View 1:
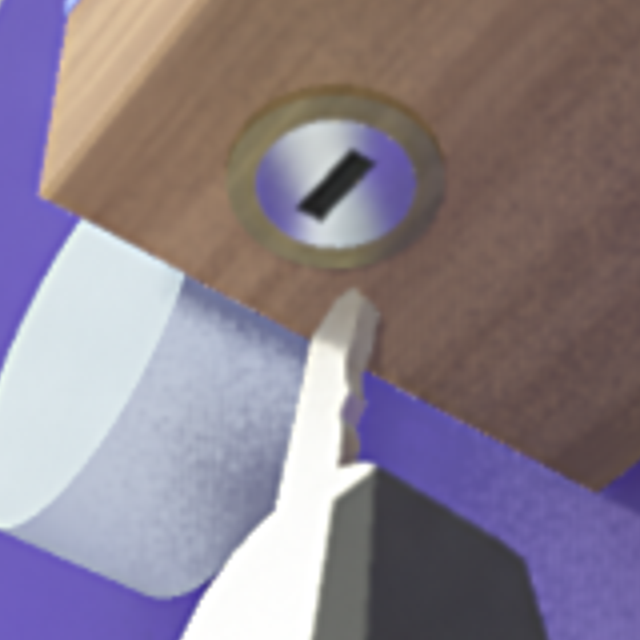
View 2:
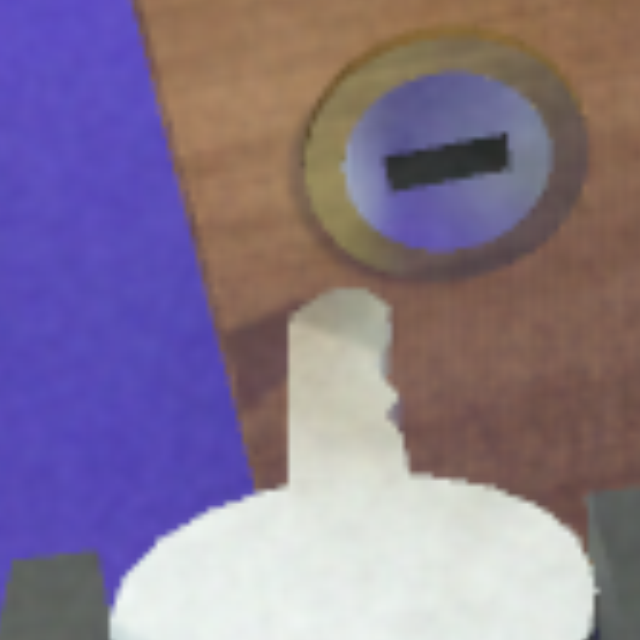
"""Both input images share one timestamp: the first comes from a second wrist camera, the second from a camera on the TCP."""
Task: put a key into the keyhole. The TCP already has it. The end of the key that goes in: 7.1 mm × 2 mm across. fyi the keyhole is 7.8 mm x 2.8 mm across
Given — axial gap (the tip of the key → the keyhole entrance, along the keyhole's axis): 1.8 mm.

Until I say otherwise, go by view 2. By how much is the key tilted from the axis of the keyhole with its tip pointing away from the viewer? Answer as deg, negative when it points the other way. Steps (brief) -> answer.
If it were straight, the key would be seen about 34° from end-on
It's seen about 27° from end-on
Its back end leans 34 - 27 = 7° toward the viewer, so its tip points away from the viewer
=> 7
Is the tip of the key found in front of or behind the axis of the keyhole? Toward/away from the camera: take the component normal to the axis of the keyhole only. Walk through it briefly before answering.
View 2: tip at [347, 302], keyhole at [447, 162]
View 1: tip at [353, 300], keyhole at [335, 185]
Let g be the gap along the axis, d the offset away from view 2's camera, and s the offset to the right in view 2
s ≈ -7.7 mm
In view 2 it looks 7.6 mm out along the axis: 0.53 g + 0.85 d + 0.03 s = 7.6
In view 1 it looks 1.5 mm across the axis (right is positive): 0.78 d + 0.62 s = 1.5
Solving: g = 1.9 mm, d = 8.0 mm
=> Behind
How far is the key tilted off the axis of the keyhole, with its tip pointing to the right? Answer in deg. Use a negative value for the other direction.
3
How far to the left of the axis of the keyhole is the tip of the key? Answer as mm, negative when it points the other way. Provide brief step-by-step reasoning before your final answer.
Tip at [347, 302], keyhole at [447, 162]
Gap along the axis ≈ 1.8 mm
Pushed straight in, it lands at [345, 287]
Its miss has a component of 120.9 px to the left
Scale that way ≈ 15.67 px/mm
Offset = 120.9 / 15.67 = 7.7 mm
=> 7.7
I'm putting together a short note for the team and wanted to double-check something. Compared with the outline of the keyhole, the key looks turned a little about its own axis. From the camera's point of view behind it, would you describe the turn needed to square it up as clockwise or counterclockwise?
Counterclockwise
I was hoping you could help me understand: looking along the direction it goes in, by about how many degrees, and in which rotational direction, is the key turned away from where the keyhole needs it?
5° clockwise
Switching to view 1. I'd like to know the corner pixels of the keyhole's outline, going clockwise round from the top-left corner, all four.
[350, 146], [377, 163], [321, 223], [294, 207]
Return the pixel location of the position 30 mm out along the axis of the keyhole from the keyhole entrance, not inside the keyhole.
[335, 450]
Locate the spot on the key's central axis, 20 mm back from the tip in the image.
[322, 462]
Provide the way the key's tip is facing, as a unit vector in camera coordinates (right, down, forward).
[0.13, -0.70, 0.70]
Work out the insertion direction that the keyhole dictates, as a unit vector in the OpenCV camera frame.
[0.00, -0.74, 0.67]
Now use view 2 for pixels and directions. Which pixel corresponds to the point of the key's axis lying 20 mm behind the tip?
[350, 461]
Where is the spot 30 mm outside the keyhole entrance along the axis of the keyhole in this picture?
[502, 449]
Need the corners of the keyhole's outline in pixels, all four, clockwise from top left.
[382, 156], [505, 132], [512, 169], [390, 192]
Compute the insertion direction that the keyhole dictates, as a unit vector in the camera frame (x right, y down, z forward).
[-0.08, -0.58, 0.81]
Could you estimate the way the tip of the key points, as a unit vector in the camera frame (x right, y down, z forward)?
[-0.02, -0.49, 0.87]
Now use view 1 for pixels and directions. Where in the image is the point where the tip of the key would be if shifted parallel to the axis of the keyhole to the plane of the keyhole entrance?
[353, 286]
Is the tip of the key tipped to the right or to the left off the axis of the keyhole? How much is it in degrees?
7 degrees right
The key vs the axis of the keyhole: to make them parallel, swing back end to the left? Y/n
No
